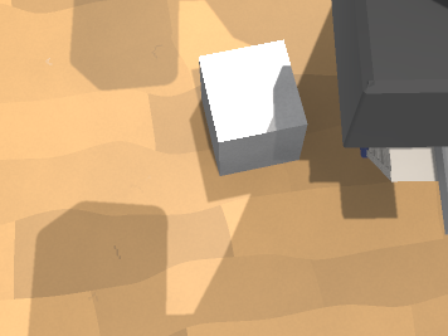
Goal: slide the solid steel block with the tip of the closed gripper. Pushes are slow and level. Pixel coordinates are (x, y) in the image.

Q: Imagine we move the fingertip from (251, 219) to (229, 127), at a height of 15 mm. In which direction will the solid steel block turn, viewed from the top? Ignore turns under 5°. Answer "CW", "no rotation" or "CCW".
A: CW
